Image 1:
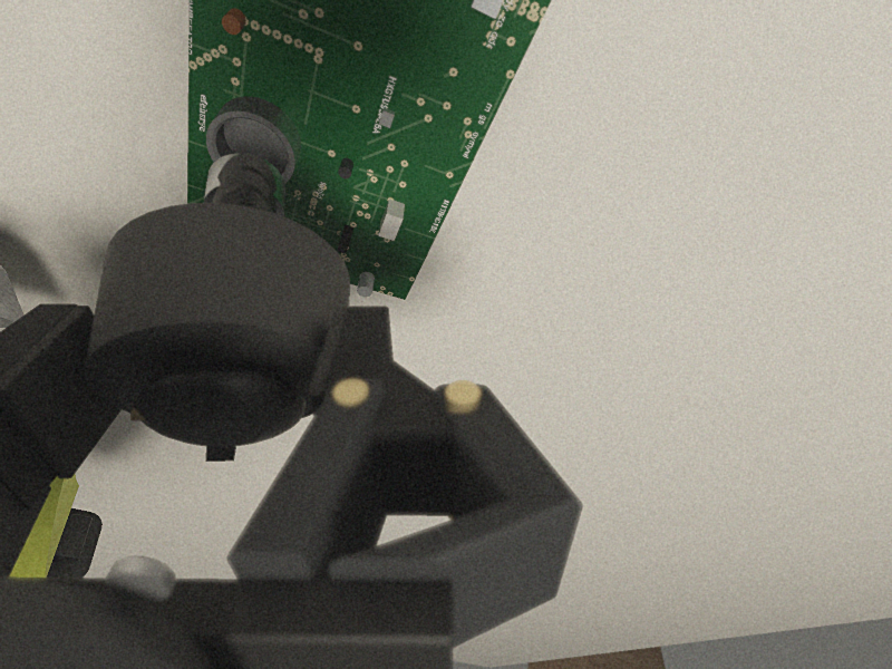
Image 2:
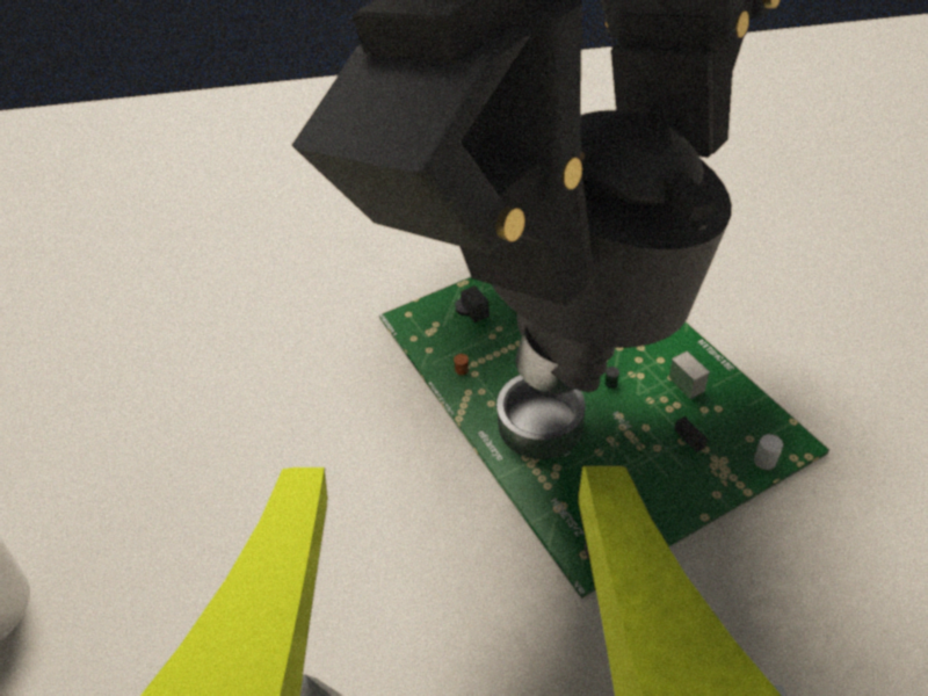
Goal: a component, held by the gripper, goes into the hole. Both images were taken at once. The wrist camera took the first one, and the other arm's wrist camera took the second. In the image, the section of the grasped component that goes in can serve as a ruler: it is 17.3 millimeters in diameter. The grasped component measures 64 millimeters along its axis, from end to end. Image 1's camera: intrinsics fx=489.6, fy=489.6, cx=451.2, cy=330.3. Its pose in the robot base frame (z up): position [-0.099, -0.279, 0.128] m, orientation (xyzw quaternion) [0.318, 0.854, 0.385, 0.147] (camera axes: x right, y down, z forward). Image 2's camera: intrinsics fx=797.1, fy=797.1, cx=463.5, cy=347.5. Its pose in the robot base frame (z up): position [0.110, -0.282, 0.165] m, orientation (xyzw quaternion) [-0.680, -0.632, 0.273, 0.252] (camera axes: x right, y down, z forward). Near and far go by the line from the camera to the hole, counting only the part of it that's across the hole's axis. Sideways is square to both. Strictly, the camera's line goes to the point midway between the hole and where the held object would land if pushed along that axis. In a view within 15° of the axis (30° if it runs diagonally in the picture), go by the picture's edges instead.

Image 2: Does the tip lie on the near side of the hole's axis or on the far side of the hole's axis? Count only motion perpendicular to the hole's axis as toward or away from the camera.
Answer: far side
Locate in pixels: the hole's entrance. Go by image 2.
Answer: (541, 404)
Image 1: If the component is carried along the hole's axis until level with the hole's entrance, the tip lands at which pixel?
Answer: (261, 155)
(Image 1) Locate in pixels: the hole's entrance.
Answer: (251, 153)
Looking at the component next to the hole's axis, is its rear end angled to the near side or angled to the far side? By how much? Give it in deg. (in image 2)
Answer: far side, 2°
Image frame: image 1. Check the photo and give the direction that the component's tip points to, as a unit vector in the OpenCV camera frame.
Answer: [-0.14, -0.85, 0.51]
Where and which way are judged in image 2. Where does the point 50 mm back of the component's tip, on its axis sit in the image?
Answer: (614, 197)
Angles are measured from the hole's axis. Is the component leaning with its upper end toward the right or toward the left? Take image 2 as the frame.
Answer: Its upper end is leaning toward the right.
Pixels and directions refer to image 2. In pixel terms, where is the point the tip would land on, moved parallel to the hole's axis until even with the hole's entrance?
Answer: (548, 399)
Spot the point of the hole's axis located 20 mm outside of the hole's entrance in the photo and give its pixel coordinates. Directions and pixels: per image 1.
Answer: (227, 197)
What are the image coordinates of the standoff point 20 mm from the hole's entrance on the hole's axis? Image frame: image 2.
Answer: (542, 349)
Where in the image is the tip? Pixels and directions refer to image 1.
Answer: (248, 181)
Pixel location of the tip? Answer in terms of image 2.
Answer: (549, 367)
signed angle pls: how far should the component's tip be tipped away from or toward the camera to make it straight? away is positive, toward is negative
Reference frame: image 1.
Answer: +3°
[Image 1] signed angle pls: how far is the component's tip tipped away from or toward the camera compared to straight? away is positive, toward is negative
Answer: -3°
